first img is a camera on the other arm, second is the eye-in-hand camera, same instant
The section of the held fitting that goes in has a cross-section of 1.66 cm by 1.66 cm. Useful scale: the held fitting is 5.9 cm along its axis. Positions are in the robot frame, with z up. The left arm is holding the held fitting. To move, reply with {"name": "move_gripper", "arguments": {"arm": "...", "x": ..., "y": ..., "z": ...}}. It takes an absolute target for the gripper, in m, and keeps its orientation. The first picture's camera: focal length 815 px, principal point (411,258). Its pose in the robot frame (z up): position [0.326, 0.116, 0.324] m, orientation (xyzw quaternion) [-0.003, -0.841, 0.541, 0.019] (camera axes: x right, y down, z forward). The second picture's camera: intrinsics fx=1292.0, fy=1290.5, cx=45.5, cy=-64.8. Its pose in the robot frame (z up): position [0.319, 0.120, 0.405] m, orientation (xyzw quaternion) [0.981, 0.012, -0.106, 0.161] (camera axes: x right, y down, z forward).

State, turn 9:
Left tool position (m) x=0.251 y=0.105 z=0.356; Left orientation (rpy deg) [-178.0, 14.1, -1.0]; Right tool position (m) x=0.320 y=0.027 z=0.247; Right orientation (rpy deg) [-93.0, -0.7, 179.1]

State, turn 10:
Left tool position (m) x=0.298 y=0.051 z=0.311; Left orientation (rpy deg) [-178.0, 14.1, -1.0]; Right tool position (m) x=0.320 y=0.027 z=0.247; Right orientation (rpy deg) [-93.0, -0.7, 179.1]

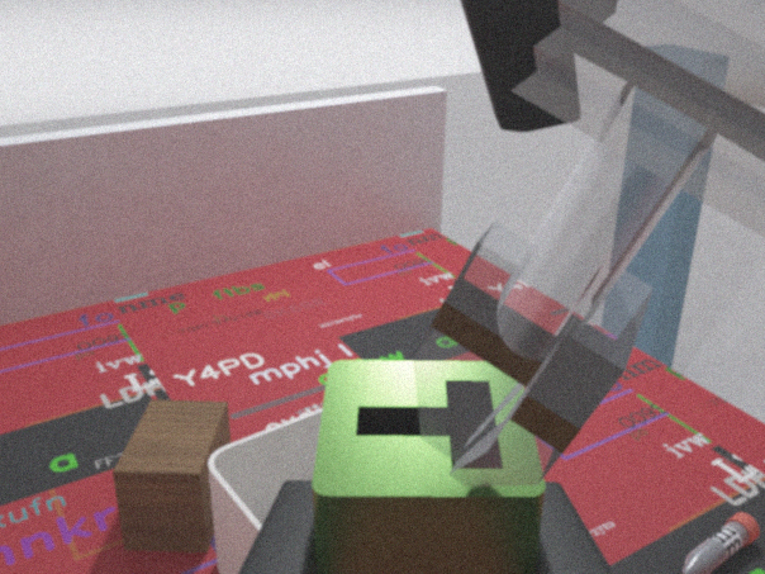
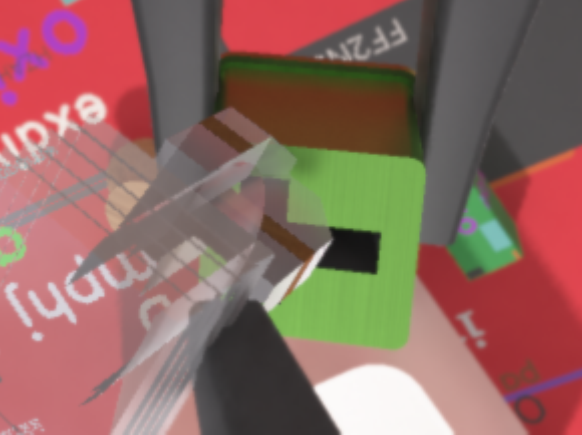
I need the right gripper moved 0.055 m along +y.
{"name": "move_gripper", "arguments": {"arm": "right", "x": 0.320, "y": 0.082, "z": 0.247}}

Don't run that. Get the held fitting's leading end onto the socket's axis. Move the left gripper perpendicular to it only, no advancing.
{"name": "move_gripper", "arguments": {"arm": "left", "x": 0.300, "y": 0.042, "z": 0.311}}
